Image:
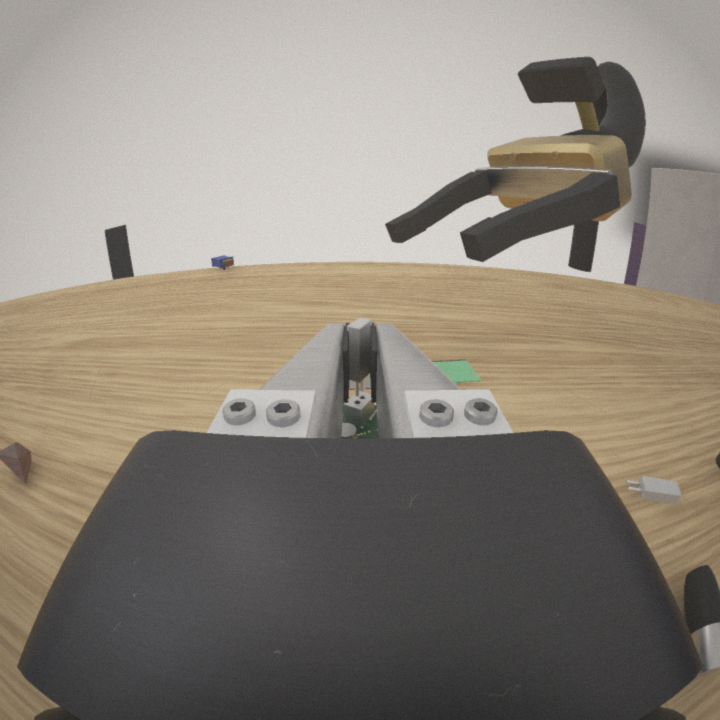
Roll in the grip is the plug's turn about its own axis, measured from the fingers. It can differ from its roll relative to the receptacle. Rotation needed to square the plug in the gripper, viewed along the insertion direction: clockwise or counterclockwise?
Counterclockwise
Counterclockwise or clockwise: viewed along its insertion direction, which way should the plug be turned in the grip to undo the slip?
It should be turned counterclockwise in the grip.
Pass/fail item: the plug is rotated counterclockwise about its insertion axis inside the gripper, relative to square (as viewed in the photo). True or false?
False
